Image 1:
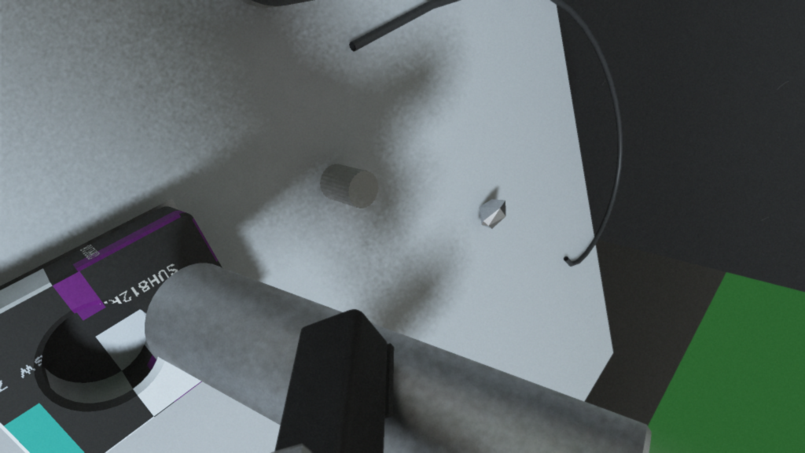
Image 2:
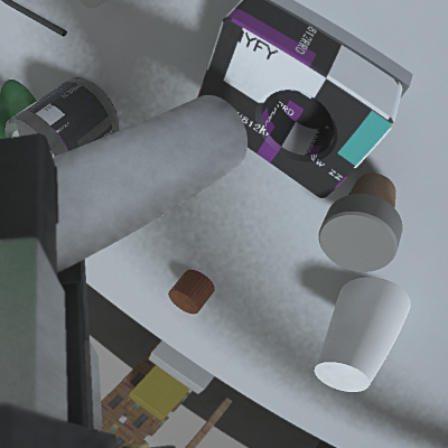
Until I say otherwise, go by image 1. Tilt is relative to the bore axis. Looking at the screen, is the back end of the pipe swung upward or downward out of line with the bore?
downward
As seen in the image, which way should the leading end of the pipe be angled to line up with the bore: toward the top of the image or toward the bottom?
bottom
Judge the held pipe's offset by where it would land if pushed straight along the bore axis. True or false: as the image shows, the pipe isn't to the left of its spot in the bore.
True
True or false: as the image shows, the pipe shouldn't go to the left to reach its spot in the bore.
False
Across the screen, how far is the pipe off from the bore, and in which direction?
21.6 mm to the right
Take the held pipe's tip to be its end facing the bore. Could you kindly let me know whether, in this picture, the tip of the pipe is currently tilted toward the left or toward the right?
The tip is tilted toward the left.
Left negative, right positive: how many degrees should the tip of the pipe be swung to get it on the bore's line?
17.9°
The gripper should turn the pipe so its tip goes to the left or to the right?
So the tip goes to the right.
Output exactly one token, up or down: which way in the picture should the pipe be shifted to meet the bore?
down
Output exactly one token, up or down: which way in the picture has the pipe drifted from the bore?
up
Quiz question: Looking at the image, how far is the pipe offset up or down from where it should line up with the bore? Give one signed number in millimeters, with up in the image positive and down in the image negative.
+15.6 mm
